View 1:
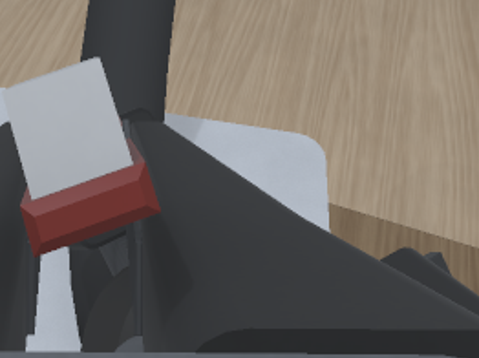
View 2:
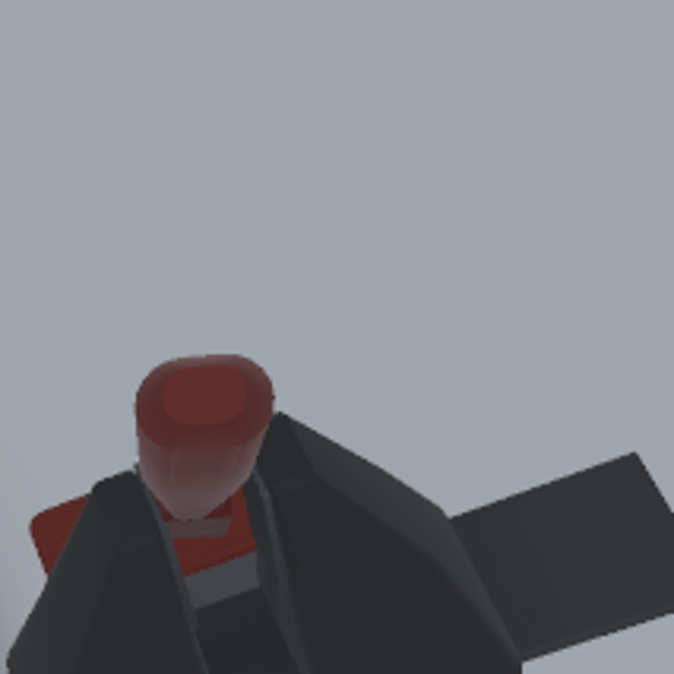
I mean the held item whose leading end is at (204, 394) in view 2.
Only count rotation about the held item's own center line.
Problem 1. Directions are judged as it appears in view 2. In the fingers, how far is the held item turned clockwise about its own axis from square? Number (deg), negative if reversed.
18
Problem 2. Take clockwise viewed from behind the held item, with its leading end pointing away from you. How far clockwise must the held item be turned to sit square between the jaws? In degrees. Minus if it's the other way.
18
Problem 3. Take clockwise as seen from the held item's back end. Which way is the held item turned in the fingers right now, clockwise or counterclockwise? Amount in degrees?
Counterclockwise, 18 degrees
